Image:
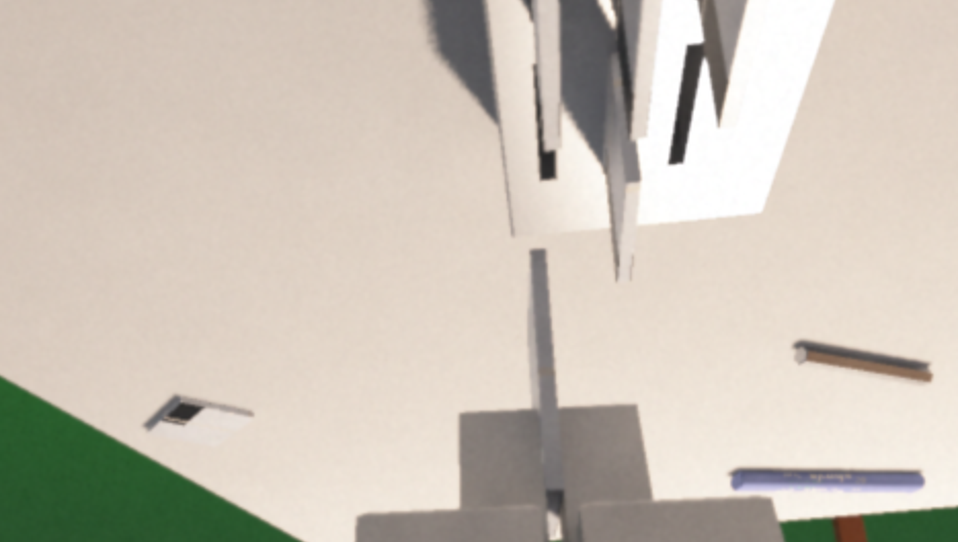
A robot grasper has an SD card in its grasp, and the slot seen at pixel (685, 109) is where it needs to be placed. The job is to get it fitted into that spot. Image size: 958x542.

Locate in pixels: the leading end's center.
(535, 294)
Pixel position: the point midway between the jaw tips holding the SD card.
(545, 430)
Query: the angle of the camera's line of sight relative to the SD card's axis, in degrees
61.0
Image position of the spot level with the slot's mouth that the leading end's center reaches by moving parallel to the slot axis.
(525, 157)
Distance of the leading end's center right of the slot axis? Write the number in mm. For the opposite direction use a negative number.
-23
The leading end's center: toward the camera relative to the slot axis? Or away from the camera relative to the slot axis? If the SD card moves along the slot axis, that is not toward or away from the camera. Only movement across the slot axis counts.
away
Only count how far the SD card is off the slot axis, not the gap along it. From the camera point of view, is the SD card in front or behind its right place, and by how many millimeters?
Behind, 4 mm
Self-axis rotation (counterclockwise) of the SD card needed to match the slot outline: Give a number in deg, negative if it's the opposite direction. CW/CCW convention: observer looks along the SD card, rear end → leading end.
3.6
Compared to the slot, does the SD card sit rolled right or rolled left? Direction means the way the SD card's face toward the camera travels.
right
